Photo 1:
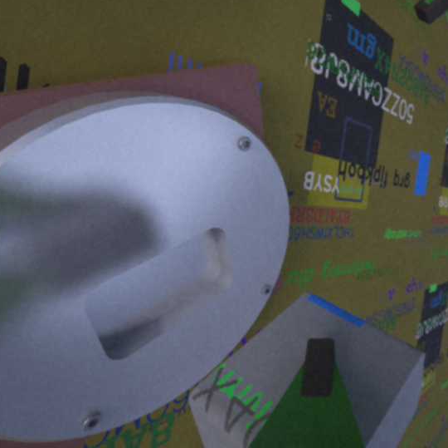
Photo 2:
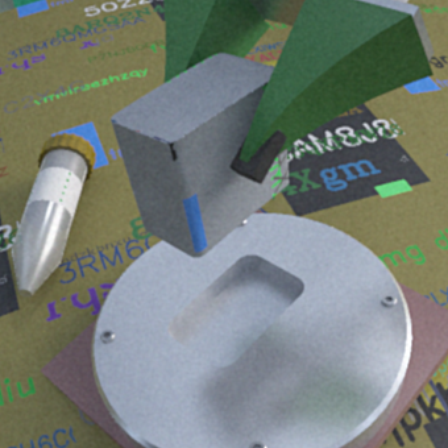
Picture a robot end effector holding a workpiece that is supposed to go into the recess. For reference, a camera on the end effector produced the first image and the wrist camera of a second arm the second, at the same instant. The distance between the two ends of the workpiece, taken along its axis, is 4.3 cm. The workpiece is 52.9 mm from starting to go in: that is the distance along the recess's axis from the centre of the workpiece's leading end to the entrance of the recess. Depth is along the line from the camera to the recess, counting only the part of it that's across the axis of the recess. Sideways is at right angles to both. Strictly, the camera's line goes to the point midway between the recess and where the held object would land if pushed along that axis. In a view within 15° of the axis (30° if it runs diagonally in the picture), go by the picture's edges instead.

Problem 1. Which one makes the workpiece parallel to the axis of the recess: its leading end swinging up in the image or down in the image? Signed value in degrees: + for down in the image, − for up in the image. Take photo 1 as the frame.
0
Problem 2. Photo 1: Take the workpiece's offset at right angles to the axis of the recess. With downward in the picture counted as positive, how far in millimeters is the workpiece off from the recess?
+1.7 mm
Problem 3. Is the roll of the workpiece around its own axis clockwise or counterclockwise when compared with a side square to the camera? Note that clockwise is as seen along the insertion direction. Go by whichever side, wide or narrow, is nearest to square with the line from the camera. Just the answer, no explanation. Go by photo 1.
Clockwise
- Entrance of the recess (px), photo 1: [172, 288]
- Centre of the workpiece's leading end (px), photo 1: [263, 362]
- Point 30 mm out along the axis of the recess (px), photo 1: [220, 323]
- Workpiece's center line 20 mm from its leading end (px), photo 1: [312, 398]
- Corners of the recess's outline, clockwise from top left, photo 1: [77, 295], [223, 222], [235, 284], [112, 367]
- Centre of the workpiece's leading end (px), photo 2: [217, 202]
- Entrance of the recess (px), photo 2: [236, 306]
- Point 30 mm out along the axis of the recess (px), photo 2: [227, 254]
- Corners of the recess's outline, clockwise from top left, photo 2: [161, 329], [248, 250], [311, 284], [223, 373]
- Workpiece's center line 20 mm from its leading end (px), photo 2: [209, 155]
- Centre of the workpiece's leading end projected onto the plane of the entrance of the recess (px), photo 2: [235, 302]
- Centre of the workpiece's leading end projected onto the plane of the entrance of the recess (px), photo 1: [170, 293]
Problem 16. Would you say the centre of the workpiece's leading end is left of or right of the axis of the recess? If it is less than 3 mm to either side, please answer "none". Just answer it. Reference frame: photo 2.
none
